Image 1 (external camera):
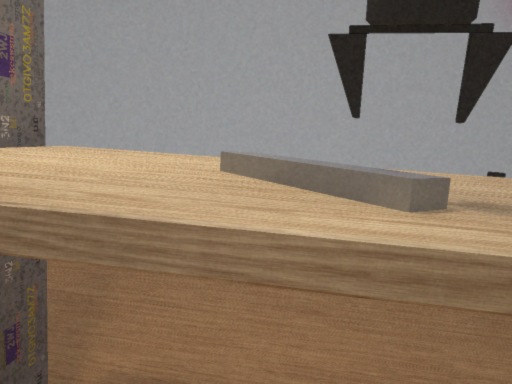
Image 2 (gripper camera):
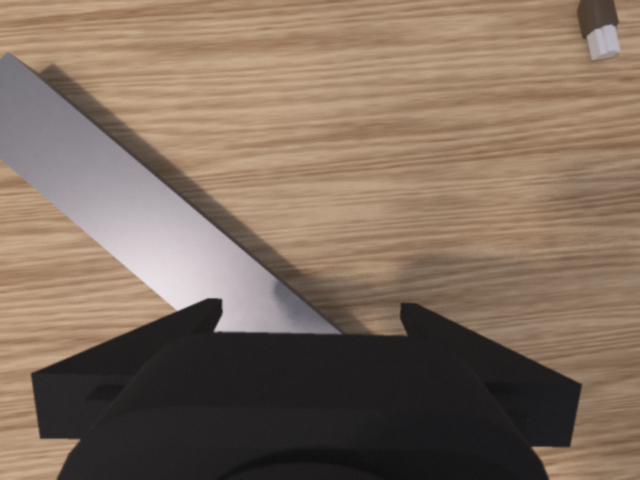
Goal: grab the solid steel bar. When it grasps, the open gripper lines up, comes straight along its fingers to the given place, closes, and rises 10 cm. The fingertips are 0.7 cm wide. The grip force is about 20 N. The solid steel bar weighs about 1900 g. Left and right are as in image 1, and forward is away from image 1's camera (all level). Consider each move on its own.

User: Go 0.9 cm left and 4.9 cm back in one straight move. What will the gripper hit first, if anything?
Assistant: Nothing

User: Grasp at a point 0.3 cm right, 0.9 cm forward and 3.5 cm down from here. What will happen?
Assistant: The fingers miss it, and close on air.
